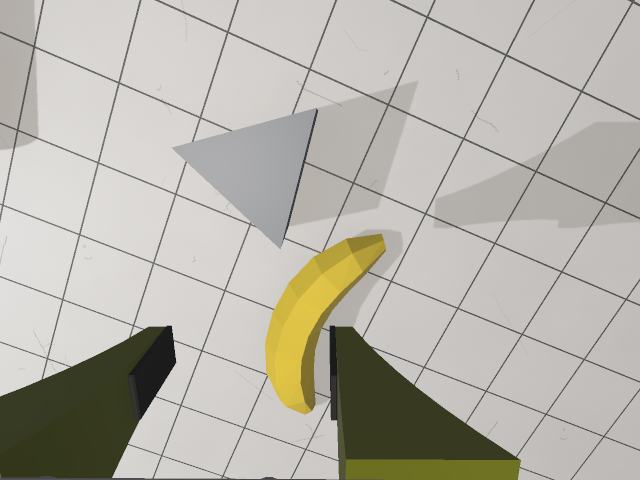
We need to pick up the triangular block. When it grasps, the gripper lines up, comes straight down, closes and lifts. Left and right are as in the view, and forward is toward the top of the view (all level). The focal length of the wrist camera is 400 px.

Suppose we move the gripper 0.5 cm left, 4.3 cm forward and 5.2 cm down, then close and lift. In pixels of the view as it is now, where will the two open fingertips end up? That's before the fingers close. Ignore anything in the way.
(194, 196) and (316, 195)

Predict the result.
The fingers miss it, and close on air.
